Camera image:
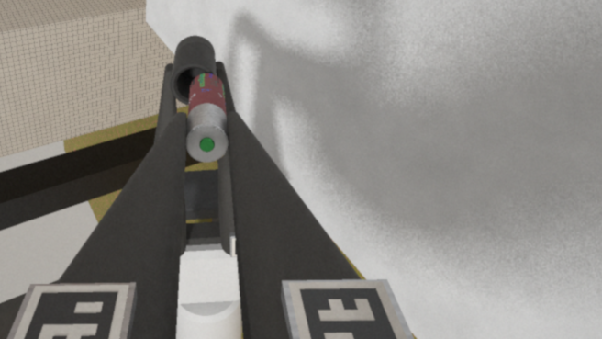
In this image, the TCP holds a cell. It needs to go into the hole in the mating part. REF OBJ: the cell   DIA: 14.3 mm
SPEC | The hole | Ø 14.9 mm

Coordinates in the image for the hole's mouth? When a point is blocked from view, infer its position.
(193, 85)

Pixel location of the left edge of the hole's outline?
(176, 84)

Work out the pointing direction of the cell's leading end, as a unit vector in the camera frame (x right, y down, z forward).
[0.00, -0.37, 0.93]

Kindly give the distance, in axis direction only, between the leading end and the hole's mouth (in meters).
0.0041

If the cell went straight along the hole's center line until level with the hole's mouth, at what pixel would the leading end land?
(206, 85)

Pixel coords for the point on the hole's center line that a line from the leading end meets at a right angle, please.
(193, 88)

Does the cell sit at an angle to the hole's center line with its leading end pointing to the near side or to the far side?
far side

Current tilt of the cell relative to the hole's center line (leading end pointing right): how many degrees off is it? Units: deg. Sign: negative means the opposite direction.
+0.4

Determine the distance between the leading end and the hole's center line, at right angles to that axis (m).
0.0058
